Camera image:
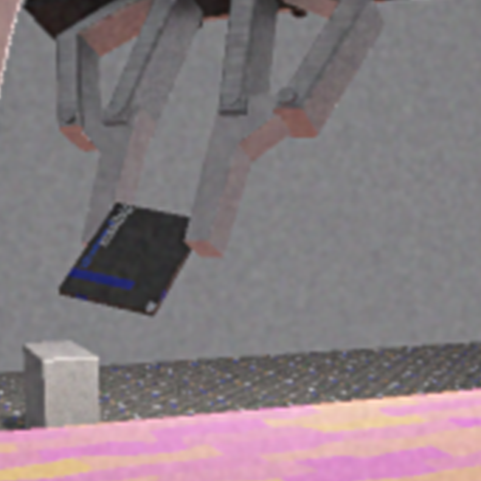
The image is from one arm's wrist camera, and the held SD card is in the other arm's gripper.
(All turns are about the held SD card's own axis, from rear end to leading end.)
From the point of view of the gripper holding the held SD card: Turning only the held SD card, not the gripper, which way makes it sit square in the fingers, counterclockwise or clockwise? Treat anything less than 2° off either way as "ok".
Clockwise
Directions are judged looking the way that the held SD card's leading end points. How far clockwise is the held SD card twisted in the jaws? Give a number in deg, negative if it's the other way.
-15
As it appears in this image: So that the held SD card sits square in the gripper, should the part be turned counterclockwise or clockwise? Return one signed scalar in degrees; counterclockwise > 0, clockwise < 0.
15
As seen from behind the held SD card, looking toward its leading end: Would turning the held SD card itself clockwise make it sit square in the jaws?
Yes
